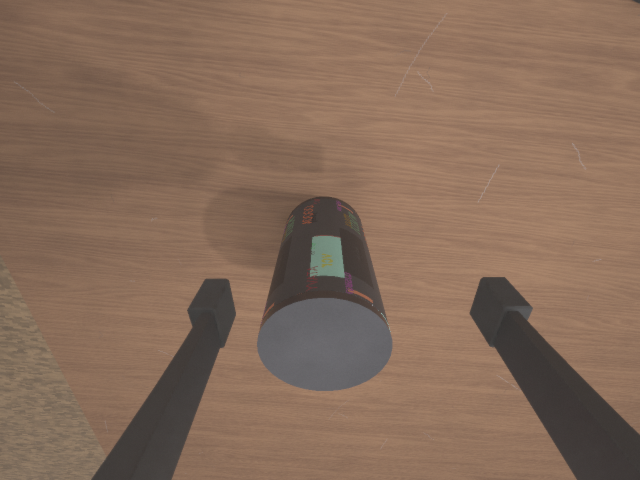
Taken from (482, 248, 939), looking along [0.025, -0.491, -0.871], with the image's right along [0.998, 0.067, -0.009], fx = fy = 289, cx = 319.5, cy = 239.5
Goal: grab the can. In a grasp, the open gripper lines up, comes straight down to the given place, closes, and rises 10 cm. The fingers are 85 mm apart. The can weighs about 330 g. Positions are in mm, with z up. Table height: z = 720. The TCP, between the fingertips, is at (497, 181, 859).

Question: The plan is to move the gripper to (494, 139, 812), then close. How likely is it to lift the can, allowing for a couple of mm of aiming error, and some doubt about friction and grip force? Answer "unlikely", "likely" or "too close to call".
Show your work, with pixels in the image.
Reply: Open fingertips: (256, 298) and (405, 297)
Their height above the table: 92 mm
Way in: clear.
The fingers overlap it by 30 mm from their tips.
Width at the pads: 65 mm
Once gripped, the pads press on it head-on.
Weight: about 330 g
Center of mass: (324, 275), 7 mm horizontally from the middle of where it's gripped
The pads can hold that.
Answer: likely
